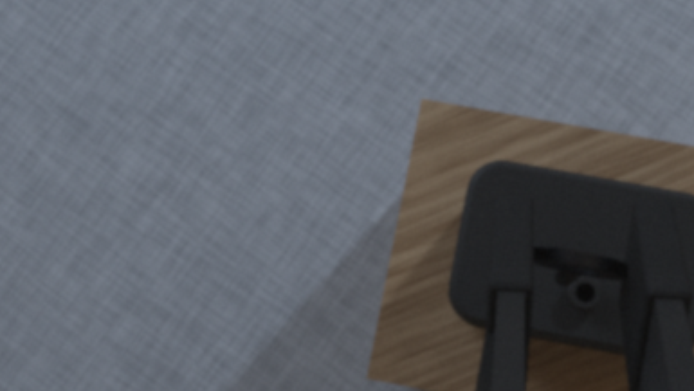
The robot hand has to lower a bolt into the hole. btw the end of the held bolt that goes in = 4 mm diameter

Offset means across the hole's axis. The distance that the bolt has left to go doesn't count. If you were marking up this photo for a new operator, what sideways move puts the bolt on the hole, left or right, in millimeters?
Right, 5 mm
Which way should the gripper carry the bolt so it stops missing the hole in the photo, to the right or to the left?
It should carry it to the right.
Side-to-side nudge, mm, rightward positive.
5 mm
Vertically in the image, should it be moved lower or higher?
Lower
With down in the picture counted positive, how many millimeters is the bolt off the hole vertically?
-3 mm
